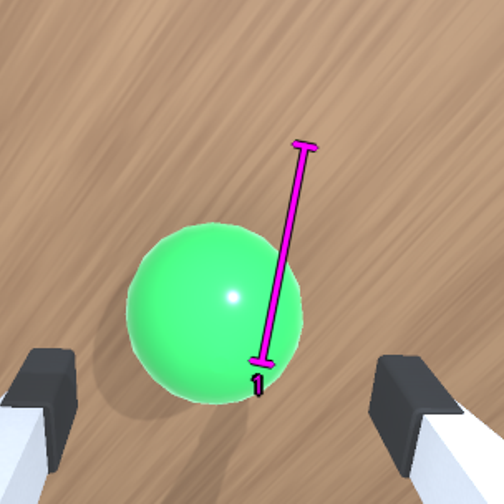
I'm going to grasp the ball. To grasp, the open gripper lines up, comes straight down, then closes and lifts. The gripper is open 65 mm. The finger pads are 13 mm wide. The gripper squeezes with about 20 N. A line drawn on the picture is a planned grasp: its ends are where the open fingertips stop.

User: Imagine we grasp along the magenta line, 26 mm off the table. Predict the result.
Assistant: A finger hits the ball on the way in.
